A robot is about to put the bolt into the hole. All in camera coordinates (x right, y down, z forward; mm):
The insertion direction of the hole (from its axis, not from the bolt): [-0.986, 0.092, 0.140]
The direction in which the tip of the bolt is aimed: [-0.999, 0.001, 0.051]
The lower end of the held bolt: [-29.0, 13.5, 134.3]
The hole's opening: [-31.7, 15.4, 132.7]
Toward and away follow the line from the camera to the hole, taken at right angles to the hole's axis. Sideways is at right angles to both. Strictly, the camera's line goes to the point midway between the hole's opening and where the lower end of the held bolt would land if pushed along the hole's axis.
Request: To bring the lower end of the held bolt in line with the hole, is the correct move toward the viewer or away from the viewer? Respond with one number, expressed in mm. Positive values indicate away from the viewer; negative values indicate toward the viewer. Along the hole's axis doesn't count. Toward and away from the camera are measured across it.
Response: -1.8

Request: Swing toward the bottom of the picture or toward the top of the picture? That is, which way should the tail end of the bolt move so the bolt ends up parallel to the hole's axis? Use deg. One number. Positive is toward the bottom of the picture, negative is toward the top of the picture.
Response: -4.7

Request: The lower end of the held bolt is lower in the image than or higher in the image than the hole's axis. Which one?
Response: Higher

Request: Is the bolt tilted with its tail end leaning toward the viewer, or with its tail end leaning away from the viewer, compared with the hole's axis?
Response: Away
